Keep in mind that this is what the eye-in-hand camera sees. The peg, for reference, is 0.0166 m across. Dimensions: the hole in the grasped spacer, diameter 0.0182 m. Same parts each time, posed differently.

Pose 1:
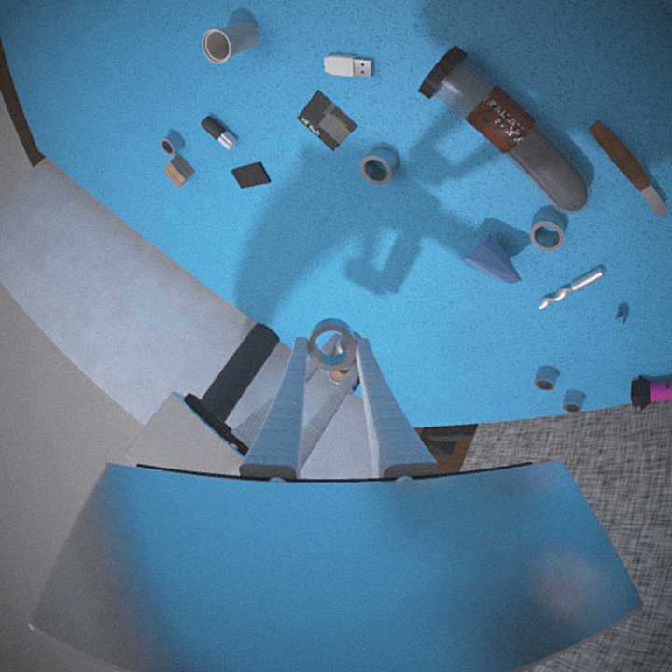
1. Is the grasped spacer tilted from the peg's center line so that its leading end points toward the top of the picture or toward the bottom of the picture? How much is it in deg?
29° up
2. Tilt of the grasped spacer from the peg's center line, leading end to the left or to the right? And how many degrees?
2° right
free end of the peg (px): (350,343)
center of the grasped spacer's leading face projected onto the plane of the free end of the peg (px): (331,344)

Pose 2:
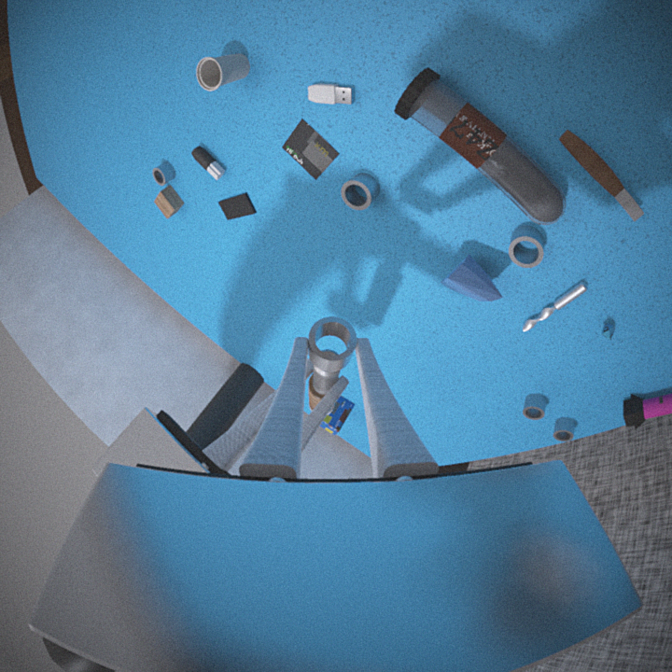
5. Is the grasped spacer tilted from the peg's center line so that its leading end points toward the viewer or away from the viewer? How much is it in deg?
2° toward
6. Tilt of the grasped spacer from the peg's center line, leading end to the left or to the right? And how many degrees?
1° left
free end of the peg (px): (327,361)
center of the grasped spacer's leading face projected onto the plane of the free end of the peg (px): (329,356)

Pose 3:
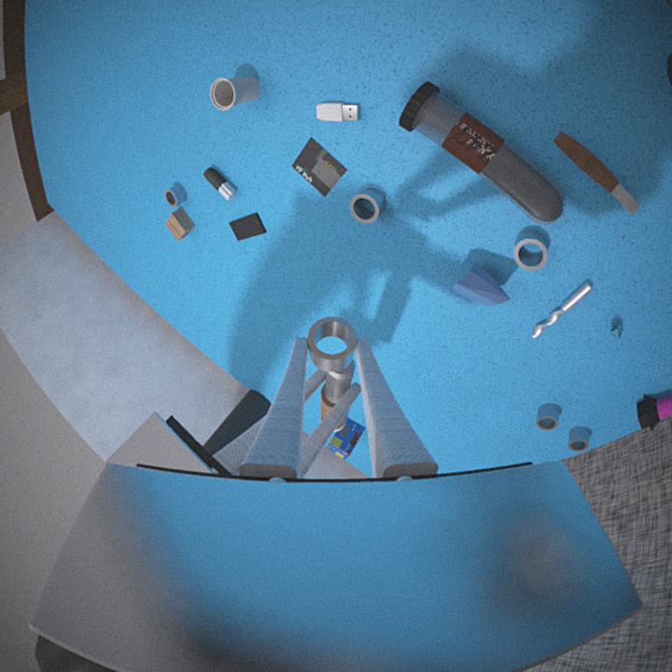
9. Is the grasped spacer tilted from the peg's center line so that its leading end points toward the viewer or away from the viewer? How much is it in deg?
2° away
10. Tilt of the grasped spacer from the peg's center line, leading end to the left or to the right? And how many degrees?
1° right
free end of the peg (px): (341,364)
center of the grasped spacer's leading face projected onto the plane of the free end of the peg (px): (330,358)

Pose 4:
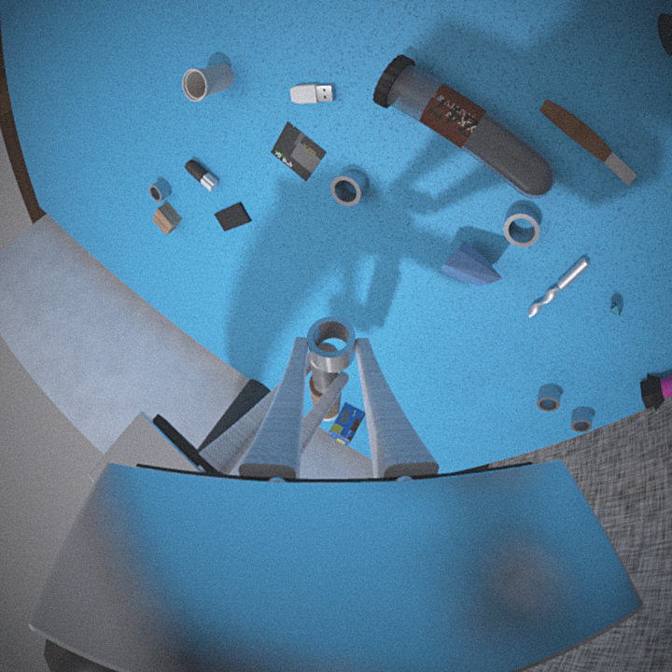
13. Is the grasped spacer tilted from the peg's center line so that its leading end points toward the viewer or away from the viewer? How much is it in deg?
6° toward
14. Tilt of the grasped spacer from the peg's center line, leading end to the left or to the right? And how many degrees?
3° right
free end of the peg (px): (324,354)
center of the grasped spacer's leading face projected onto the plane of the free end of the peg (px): (332,353)

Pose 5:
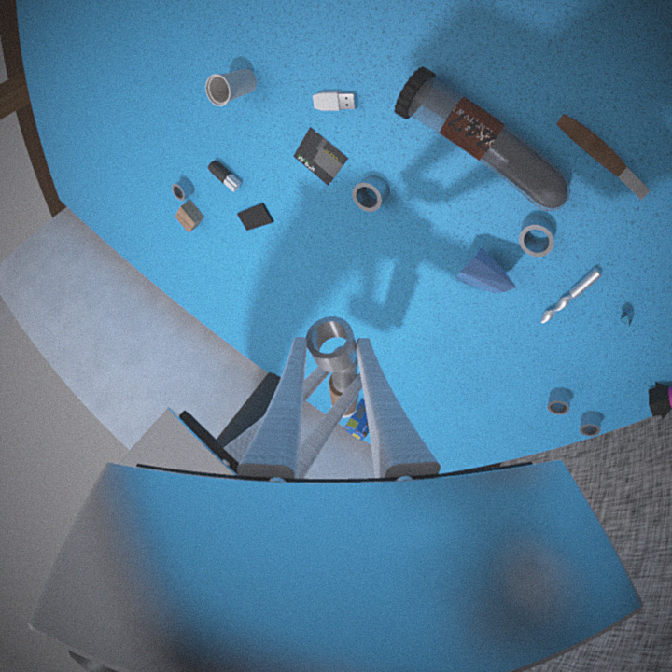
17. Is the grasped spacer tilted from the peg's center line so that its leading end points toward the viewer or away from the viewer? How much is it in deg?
5° toward
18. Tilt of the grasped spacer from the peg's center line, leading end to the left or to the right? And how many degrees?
10° right
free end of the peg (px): (344,357)
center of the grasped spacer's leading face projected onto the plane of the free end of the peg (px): (336,359)

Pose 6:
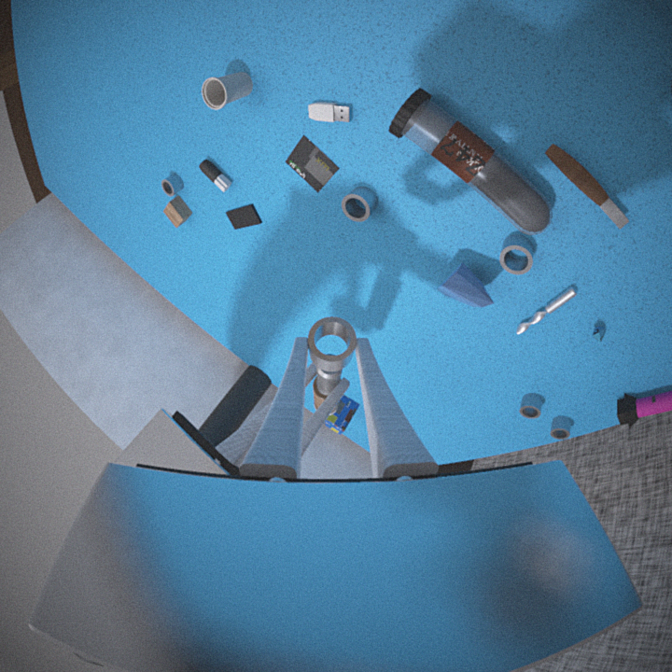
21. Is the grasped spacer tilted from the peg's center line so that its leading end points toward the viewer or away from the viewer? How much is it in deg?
0°
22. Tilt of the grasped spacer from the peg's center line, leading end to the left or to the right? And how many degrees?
0°
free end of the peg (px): (329,365)
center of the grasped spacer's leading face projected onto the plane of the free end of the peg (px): (329,365)

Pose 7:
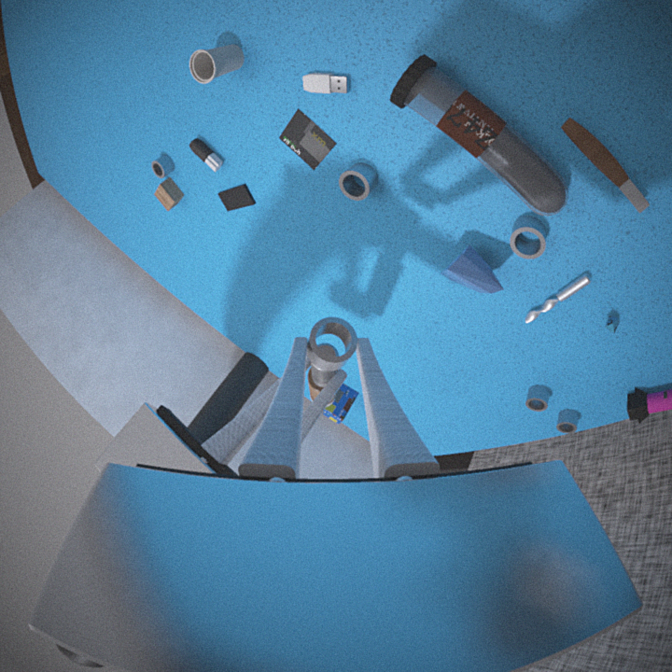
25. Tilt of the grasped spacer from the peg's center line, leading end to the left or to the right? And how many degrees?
7° left
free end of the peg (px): (324,355)
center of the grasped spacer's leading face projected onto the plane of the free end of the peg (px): (328,353)

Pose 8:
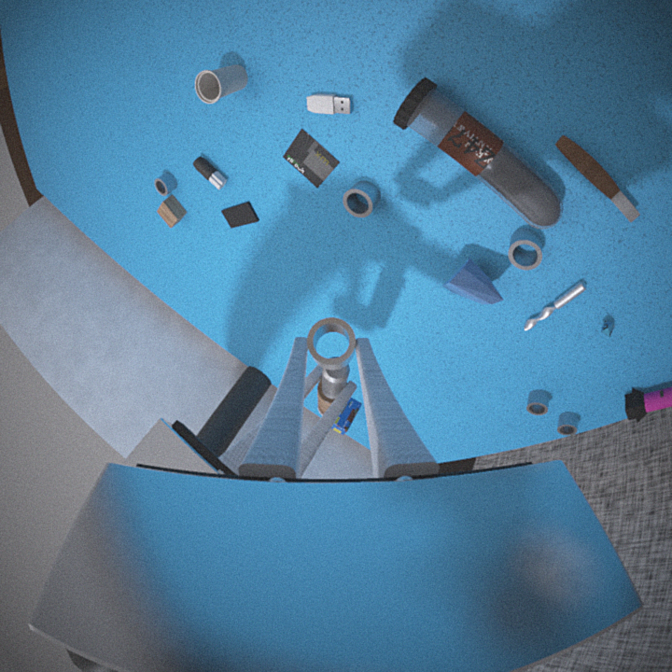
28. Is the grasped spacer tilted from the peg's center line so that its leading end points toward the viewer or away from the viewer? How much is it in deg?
8° away
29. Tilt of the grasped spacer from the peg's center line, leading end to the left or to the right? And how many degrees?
4° right
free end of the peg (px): (336,368)
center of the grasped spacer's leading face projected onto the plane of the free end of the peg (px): (331,358)
